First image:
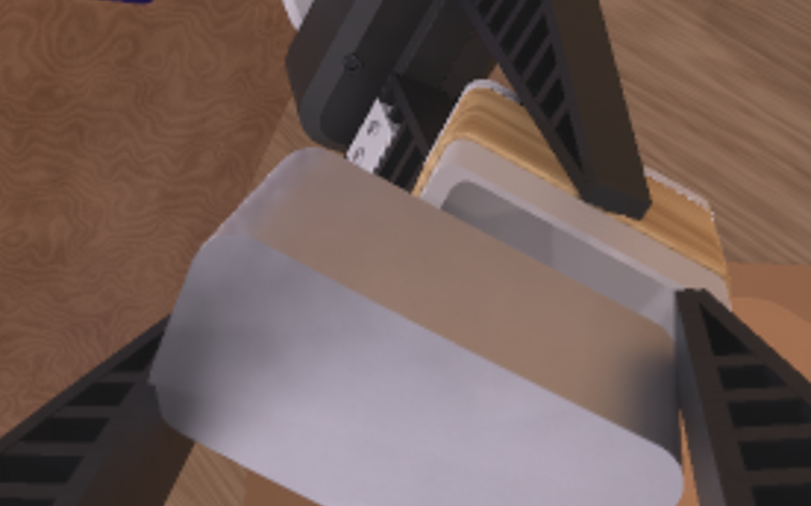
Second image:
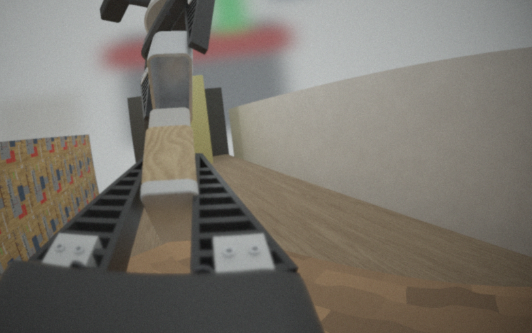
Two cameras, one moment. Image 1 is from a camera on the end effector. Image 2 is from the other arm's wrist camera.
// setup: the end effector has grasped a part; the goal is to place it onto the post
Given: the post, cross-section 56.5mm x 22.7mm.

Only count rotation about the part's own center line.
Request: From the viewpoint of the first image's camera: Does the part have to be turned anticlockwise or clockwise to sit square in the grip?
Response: anticlockwise

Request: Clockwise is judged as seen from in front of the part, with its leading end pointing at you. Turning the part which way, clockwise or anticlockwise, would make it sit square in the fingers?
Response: clockwise
